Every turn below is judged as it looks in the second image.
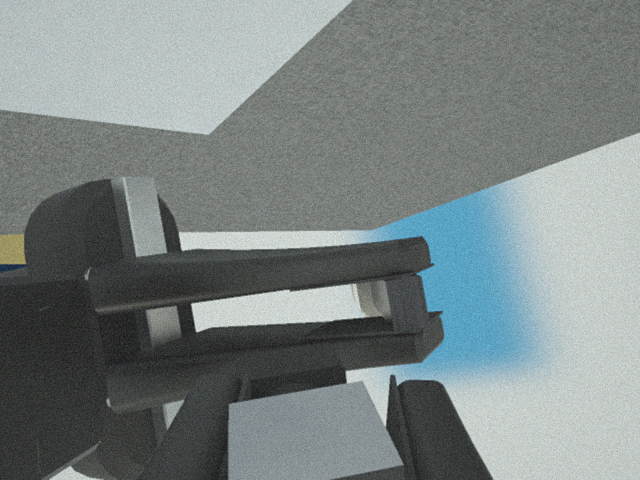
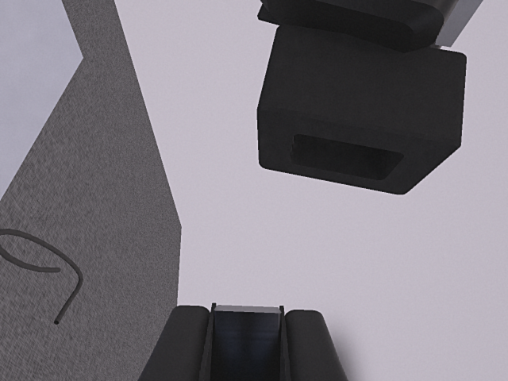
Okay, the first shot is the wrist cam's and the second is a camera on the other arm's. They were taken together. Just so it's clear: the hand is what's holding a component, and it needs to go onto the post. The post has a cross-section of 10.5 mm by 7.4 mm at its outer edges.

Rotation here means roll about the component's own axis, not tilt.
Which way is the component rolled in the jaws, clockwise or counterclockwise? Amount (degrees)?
7.7° clockwise
